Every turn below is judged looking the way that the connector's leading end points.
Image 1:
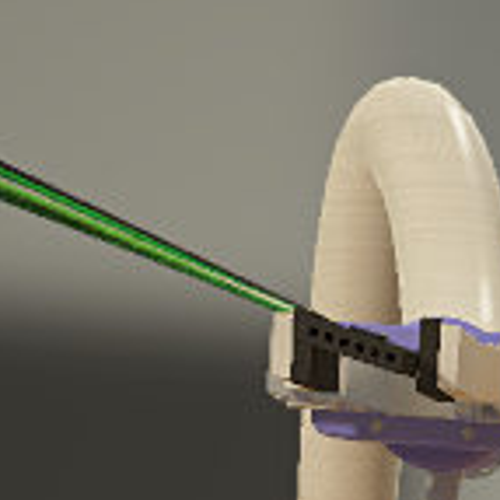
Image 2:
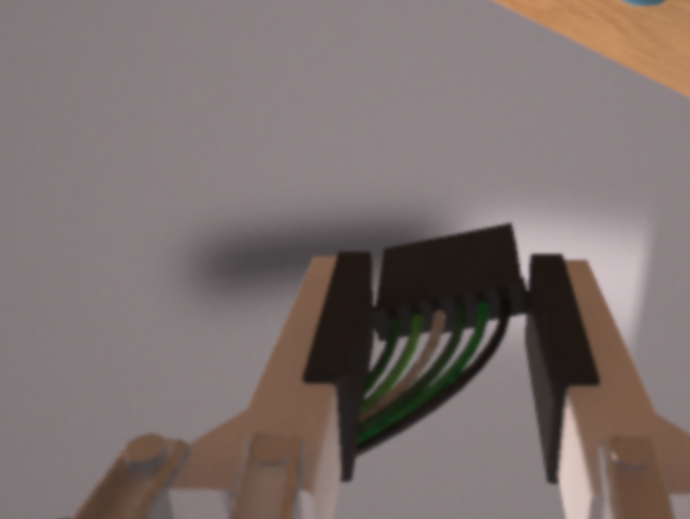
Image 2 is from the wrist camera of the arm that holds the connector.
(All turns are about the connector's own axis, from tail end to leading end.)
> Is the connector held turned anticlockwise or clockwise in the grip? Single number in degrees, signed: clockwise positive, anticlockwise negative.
-14
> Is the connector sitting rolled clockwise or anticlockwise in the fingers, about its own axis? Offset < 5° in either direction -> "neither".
anticlockwise
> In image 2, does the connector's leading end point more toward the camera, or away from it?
away
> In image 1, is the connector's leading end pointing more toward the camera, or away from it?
toward
